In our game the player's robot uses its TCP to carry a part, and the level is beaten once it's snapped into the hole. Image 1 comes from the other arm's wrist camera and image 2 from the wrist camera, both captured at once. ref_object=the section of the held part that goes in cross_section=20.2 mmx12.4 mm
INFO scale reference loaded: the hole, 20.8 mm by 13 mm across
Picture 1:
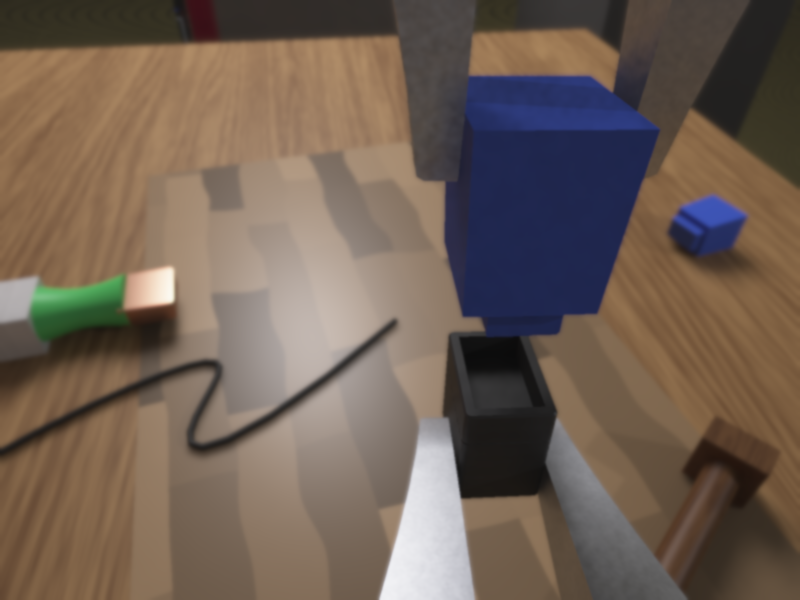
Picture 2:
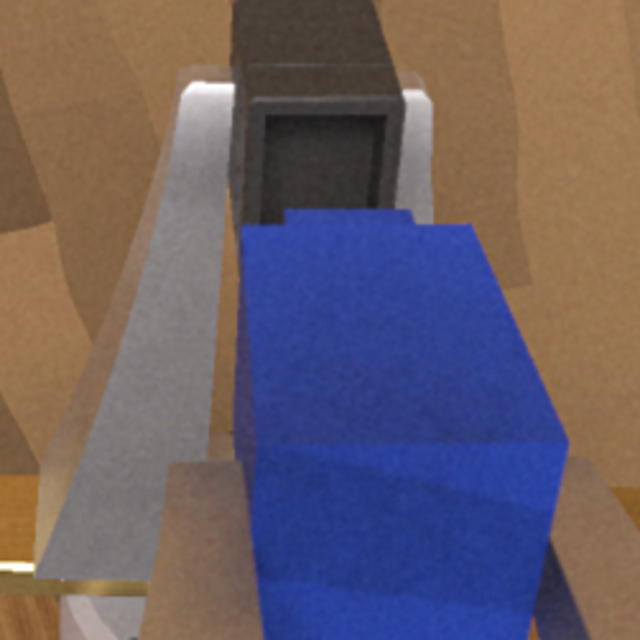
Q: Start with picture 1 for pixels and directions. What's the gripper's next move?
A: It's lined up and straight, so slide it straight in.
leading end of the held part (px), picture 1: [509, 302]
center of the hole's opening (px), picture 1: [498, 369]
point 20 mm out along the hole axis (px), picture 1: [511, 284]
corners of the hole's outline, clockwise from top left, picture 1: [458, 336], [519, 334], [545, 406], [474, 408]
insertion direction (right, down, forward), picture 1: [-0.01, 0.82, 0.58]
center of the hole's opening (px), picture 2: [320, 195]
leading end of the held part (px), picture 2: [339, 286]
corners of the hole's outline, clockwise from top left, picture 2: [265, 115], [387, 114], [370, 269], [257, 270]
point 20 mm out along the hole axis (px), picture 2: [344, 310]
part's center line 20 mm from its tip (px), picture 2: [367, 426]
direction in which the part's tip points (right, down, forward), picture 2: [-0.03, -0.53, 0.85]
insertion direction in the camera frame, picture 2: [-0.03, -0.53, 0.85]
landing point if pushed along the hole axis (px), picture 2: [320, 196]
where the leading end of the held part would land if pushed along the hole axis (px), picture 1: [499, 369]
